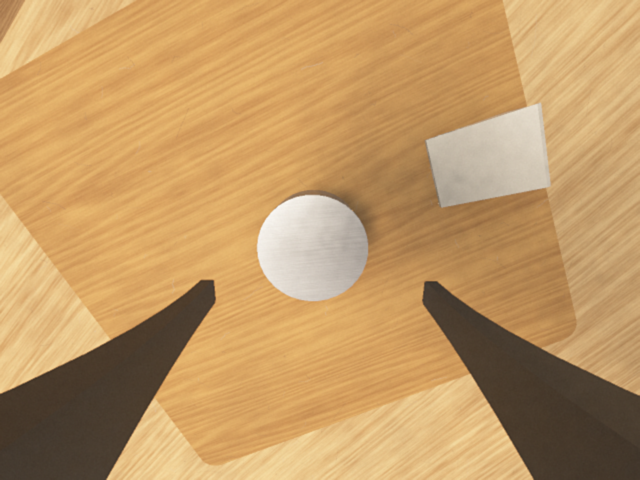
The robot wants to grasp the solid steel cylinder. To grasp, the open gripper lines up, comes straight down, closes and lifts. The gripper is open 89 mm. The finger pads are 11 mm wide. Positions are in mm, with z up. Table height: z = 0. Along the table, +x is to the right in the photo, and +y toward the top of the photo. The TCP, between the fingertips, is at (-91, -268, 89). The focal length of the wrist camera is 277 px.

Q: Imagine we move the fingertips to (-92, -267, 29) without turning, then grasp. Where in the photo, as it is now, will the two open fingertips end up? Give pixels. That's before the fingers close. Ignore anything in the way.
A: (246, 247) and (387, 248)

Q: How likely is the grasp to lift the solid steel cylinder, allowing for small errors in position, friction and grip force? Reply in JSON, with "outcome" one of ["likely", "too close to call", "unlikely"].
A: {"outcome": "likely"}

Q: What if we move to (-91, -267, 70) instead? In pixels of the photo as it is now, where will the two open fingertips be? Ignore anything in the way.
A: (228, 272) and (409, 273)

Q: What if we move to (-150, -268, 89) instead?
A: (75, 290) and (286, 292)
